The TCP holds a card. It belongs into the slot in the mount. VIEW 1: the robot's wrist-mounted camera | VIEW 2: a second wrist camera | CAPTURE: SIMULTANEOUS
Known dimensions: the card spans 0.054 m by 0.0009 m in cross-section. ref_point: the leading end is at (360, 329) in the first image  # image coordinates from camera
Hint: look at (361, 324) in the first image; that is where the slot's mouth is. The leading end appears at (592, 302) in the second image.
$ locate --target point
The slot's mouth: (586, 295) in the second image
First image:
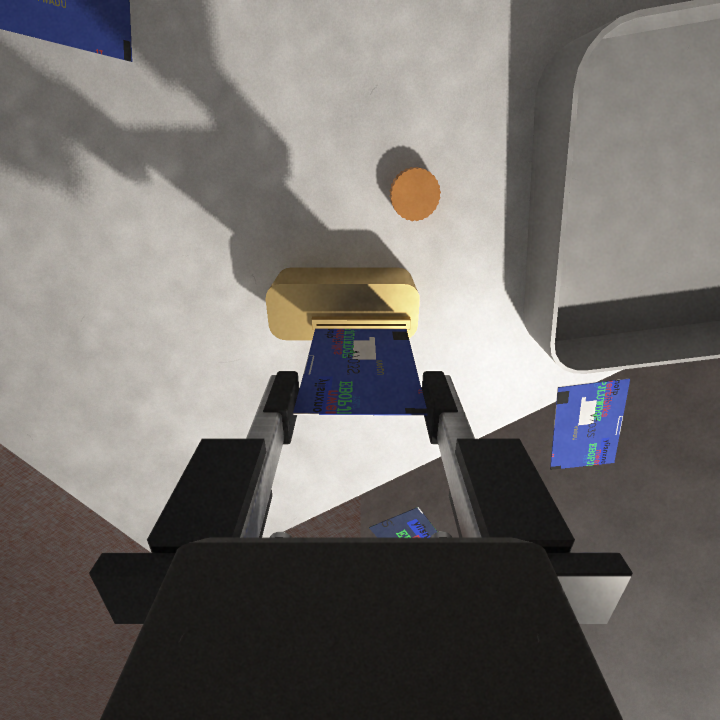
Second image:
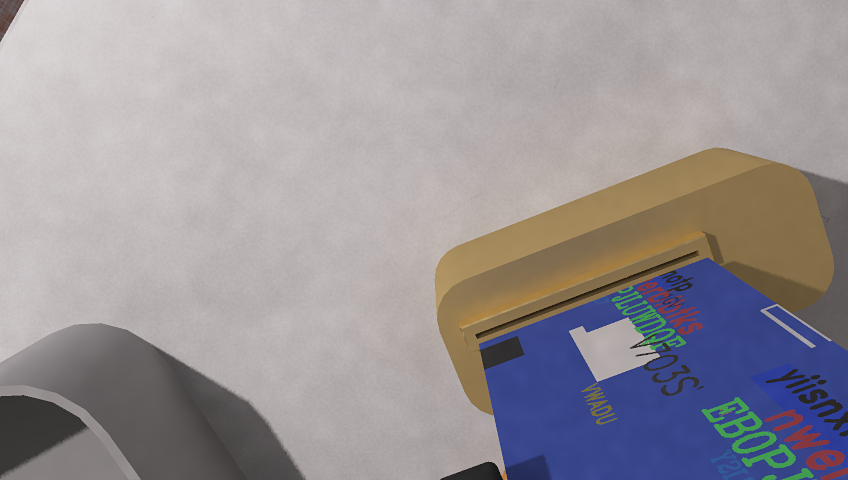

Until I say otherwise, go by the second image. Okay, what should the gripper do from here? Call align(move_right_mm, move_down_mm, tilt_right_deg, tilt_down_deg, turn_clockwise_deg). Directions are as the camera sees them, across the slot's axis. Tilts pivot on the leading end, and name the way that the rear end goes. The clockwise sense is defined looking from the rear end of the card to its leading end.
align(-0.1, 0.1, 0, 0, 0)

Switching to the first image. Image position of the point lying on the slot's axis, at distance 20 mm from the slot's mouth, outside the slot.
(361, 338)

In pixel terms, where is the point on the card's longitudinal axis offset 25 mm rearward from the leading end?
(360, 347)

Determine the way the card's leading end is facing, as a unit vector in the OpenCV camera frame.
[0.00, -0.47, 0.88]

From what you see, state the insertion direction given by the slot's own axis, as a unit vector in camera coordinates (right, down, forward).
[0.00, -0.47, 0.88]

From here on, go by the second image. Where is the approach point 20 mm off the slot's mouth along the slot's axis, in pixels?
(605, 322)

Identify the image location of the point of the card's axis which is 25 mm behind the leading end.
(619, 340)

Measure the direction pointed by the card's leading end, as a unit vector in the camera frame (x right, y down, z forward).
[-0.01, -0.21, 0.98]

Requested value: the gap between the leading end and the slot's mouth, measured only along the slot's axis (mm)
6

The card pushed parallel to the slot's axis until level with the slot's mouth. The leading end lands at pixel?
(586, 294)

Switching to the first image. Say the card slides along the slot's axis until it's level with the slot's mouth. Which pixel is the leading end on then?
(360, 324)

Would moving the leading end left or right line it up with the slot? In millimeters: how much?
0 mm
